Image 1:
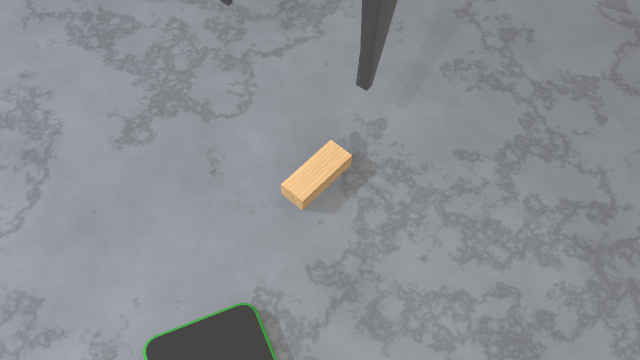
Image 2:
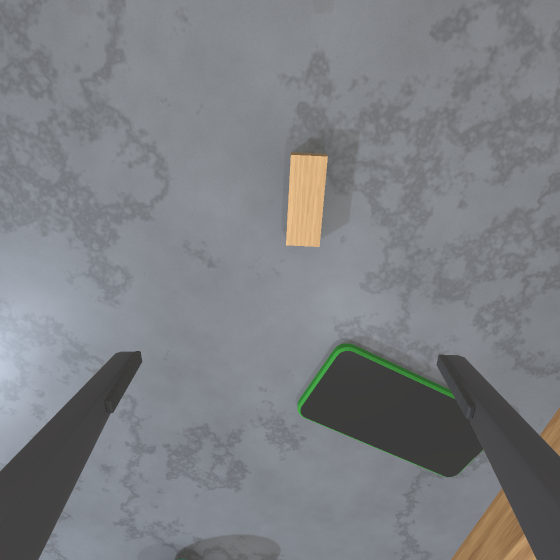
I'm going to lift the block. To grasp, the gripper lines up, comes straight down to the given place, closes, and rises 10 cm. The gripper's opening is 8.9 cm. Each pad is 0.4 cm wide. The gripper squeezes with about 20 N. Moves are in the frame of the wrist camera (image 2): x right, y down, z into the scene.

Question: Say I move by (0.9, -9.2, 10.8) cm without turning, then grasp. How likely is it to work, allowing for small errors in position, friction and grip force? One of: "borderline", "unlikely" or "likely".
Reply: likely

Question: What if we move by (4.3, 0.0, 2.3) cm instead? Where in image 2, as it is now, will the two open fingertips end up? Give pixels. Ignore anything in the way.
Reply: (282, 343) and (530, 346)

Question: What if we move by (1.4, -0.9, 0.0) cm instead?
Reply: (188, 326) and (484, 329)
